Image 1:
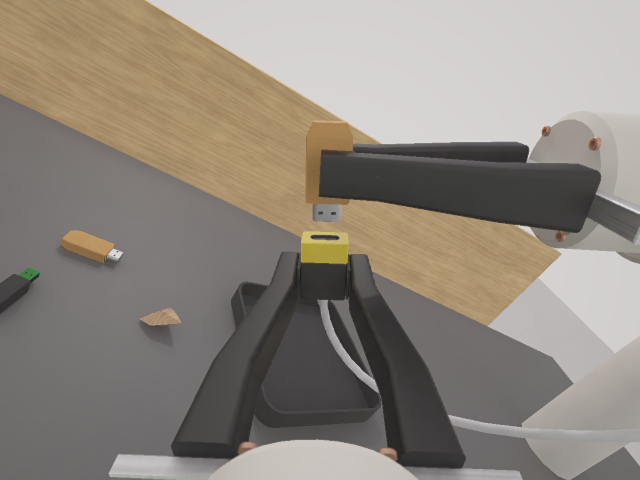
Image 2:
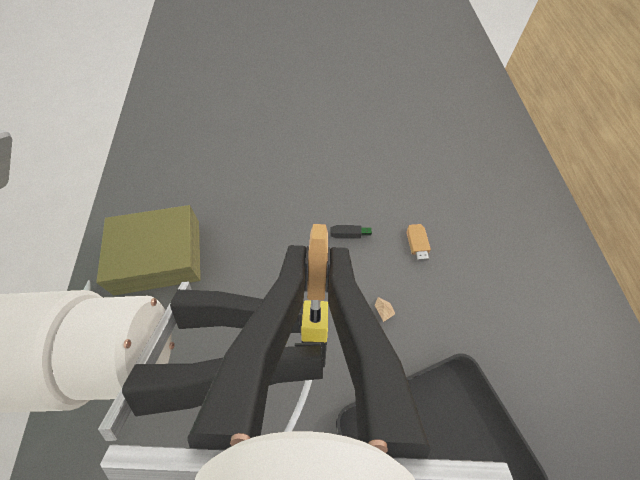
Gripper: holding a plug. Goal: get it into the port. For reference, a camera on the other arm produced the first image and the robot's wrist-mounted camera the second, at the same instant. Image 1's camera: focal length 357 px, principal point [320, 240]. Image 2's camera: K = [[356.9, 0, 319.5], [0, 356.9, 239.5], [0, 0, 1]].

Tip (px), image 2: [315, 301]
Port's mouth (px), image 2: [315, 313]
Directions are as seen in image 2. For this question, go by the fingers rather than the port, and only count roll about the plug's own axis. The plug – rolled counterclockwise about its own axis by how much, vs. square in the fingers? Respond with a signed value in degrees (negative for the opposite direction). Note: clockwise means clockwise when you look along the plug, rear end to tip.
0.0
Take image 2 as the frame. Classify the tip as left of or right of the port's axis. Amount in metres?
0.000 m
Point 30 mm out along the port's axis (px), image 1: [326, 177]
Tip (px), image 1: [326, 220]
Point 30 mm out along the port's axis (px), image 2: [317, 270]
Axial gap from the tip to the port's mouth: 0.009 m
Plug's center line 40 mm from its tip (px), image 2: [318, 239]
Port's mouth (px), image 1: [324, 237]
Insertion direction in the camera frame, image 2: [-0.04, 0.85, 0.52]
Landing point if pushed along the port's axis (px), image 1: [326, 237]
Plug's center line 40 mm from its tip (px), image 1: [329, 133]
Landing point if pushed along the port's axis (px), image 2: [315, 314]
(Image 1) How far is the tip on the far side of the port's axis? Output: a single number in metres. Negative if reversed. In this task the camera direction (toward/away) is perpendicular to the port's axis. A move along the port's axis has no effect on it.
0.000
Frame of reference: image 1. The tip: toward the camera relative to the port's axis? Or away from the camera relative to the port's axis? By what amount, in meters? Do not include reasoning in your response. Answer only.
0.000 m
